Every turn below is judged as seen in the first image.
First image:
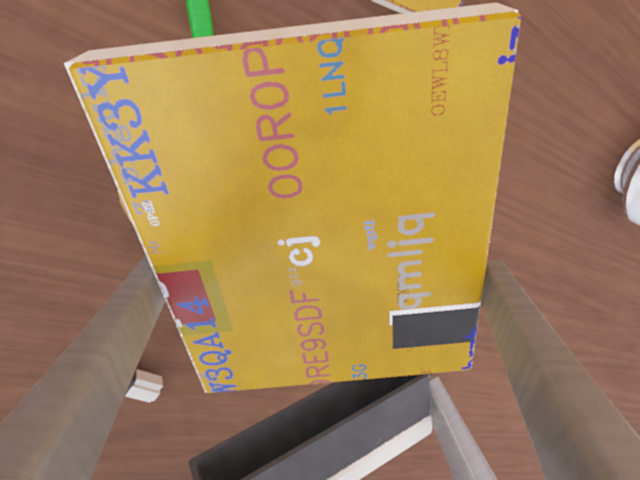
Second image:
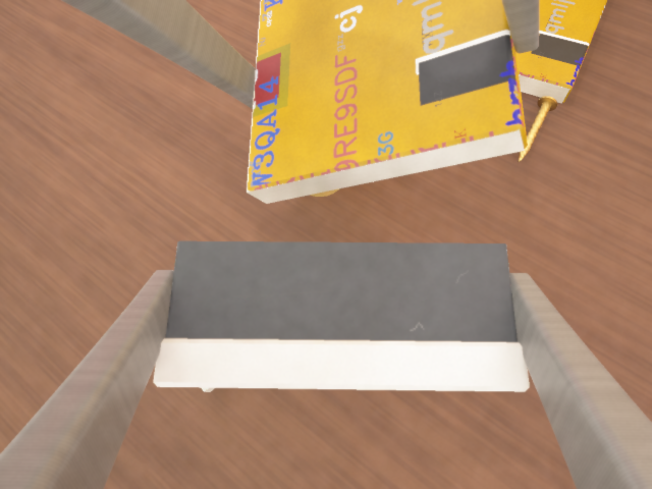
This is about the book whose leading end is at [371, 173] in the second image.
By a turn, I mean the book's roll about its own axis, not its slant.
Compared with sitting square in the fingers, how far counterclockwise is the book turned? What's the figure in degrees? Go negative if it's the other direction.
2

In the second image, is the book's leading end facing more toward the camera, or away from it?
toward

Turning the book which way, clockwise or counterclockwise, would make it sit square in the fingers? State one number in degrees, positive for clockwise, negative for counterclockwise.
2
